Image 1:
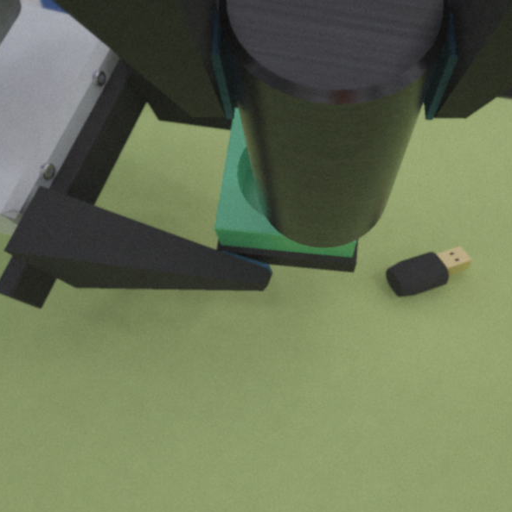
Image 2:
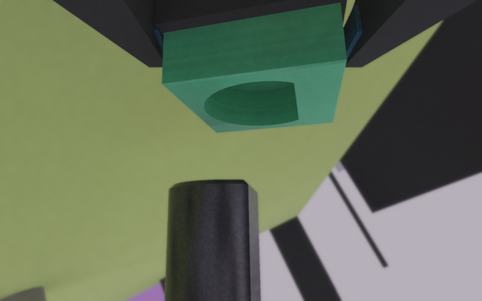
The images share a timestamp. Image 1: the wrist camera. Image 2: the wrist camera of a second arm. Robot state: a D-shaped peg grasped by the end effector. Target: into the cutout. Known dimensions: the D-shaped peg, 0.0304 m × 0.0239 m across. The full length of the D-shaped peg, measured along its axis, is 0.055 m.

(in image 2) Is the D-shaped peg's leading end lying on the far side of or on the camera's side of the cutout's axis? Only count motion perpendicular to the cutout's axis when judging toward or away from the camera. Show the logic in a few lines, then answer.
Image 2: tip at [223, 185], cutout at [262, 107]
Image 1: tip at [322, 188], cutout at [292, 171]
Let g be the gap along the axis, d the offset away from image 2's camera, and s the offset to the right in image 2
s ≈ -11.2 mm
In image 2 it looks 21.5 mm out along the axis: 0.93 g + 0.36 d + 0.03 s = 21.5
In image 1 it looks 6.7 mm across the axis (right is positive): 0.93 d + 0.36 s = 6.7
Solving: g = 19.0 mm, d = 11.5 mm
Answer: Far side
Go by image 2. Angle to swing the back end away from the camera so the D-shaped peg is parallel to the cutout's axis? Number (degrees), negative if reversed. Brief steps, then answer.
Tip at [223, 185]
20 mm back along its center line: [223, 259]
If it were straight, that would be at [223, 259]
The difference has a component of 0.0 px towards the camera
At about 0.55 px/mm, that's 0.0 / 0.55 = 0.0 mm
Its back end leans asin(0.0 / 20) = 0° that way
Answer: 0
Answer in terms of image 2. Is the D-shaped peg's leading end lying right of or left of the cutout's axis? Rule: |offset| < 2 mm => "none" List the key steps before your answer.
Tip at [223, 185], cutout at [262, 107]
Gap along the axis ≈ 18.9 mm
Pushed straight in, it lands at [222, 122]
Its miss has a component of 39.9 px left
Scale that way ≈ 3.57 px/mm
Offset = 39.9 / 3.57 = 11.2 mm
Answer: Left
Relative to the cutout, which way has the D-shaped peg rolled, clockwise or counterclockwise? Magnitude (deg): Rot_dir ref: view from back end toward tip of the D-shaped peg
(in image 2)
5° clockwise
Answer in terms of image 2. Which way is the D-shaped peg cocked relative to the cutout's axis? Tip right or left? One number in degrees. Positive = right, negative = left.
0
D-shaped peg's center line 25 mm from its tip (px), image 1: [326, 128]
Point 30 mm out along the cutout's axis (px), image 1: [289, 106]
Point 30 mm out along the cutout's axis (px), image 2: [267, 225]
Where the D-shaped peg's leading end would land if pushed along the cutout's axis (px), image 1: [320, 219]
